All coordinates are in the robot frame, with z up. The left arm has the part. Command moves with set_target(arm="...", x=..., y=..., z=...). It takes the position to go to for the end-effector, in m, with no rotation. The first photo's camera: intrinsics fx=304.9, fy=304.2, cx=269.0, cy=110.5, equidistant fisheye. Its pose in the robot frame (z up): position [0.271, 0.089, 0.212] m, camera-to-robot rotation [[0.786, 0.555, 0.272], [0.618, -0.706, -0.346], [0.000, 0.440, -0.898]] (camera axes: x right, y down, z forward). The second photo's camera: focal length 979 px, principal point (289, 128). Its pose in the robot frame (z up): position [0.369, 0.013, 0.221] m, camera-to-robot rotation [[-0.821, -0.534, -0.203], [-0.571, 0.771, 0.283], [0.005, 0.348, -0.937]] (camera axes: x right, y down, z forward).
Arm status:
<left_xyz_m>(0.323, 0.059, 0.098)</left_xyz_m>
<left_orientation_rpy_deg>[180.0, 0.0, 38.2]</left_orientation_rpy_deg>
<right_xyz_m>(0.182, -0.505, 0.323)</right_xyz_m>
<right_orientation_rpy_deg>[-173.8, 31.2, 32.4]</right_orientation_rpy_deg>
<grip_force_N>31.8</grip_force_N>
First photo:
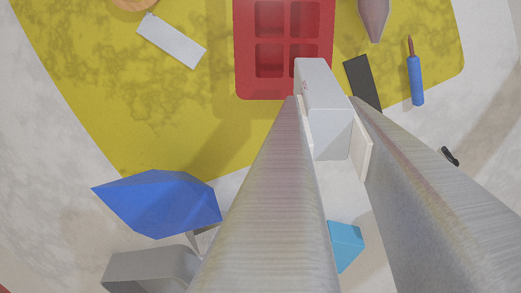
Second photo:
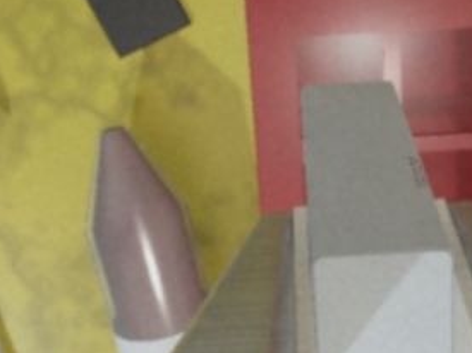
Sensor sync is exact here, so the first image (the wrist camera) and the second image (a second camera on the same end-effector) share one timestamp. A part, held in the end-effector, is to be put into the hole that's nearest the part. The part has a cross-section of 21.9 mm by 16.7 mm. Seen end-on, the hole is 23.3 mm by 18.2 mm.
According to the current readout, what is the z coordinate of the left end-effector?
0.098

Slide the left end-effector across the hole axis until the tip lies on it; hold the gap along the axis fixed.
set_target(arm="left", x=0.323, y=0.059, z=0.098)

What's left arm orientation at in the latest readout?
[180.0, 0.0, 38.2]
